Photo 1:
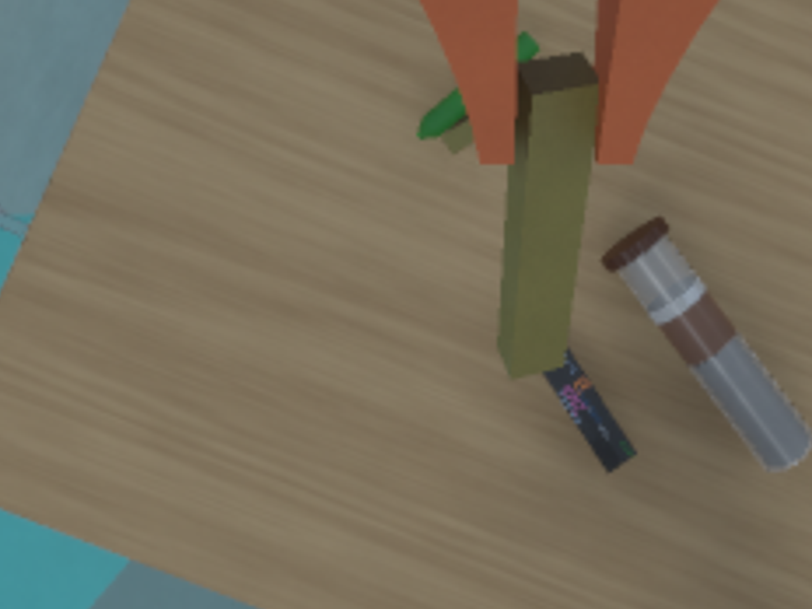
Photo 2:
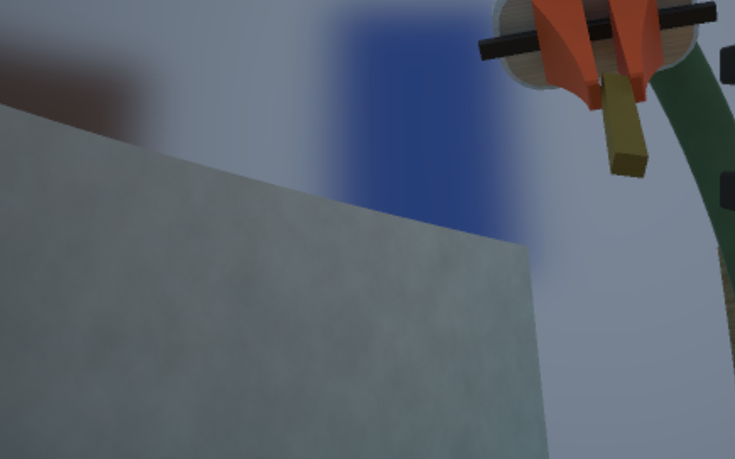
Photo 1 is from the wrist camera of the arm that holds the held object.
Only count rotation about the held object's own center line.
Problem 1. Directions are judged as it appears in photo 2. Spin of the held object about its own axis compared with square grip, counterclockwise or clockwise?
Clockwise
